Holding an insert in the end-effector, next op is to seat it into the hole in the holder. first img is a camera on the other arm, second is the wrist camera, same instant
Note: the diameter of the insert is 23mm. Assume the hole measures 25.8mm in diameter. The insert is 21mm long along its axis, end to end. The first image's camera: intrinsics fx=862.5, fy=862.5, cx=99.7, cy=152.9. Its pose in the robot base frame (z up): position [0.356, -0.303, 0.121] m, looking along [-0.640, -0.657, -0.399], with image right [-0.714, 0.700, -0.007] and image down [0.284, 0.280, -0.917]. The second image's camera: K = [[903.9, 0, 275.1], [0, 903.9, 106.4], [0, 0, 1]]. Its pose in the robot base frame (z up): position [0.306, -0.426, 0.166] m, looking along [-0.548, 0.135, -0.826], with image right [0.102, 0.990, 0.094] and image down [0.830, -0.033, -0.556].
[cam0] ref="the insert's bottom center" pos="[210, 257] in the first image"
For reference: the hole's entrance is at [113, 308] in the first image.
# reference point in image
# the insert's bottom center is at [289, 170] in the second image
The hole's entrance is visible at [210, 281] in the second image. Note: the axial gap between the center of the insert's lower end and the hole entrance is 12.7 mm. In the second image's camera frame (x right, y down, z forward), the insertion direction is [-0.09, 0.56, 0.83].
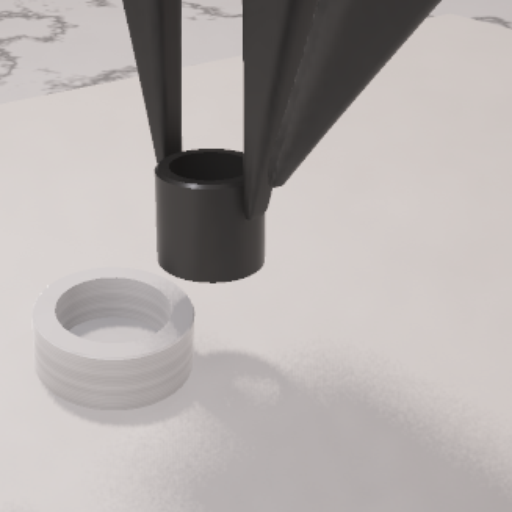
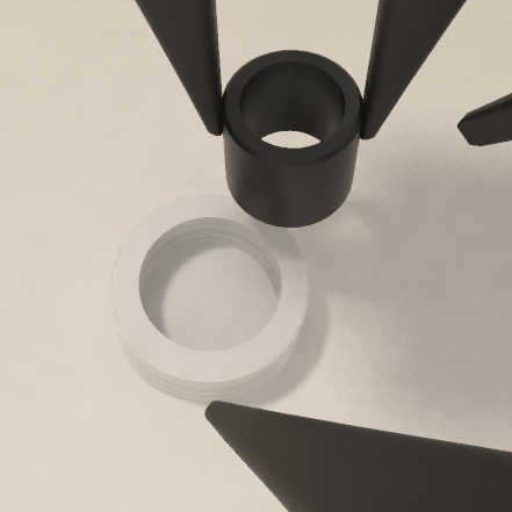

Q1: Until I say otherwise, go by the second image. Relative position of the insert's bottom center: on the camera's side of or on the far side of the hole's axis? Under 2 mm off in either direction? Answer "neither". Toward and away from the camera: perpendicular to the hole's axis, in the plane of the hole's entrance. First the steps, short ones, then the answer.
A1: The second image: bottom at [289, 170], hole at [210, 281]
The first image: bottom at [210, 257], hole at [113, 308]
Let g be the gap along the axis, d the offset away from the second image's camera, and s the offset to the right in the second image
s ≈ 10.9 mm
In the second image it looks 20.6 mm out along the axis: 0.39 g + 0.92 d - 0.08 s = 20.6
In the first image it looks 10.7 mm out along the axis: 0.83 g + 0.29 d - 0.47 s = 10.7
Solving: g = 12.8 mm, d = 17.9 mm
So: far side
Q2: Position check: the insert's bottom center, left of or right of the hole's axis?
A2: right
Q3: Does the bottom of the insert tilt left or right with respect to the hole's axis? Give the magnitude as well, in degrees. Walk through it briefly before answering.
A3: Bottom at [289, 170]
20 mm back along its center line: [292, 107]
If it were straight, that would be at [302, 108]
The difference has a component of 10.4 px left
At about 6.19 px/mm, that's 10.4 / 6.19 = 1.7 mm
Its upper end leans asin(1.7 / 20) = 5° that way, so its bottom points right
So: right, 5°
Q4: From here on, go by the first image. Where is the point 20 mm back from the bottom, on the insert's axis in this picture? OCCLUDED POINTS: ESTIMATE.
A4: [209, 170]
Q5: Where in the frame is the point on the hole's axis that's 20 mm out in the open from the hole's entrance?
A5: [113, 228]
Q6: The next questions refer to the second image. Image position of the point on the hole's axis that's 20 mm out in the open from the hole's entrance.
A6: [215, 232]
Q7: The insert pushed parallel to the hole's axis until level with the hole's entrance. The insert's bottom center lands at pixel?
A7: [282, 203]
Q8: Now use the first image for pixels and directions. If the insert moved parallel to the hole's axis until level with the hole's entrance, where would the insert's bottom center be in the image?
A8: [208, 307]
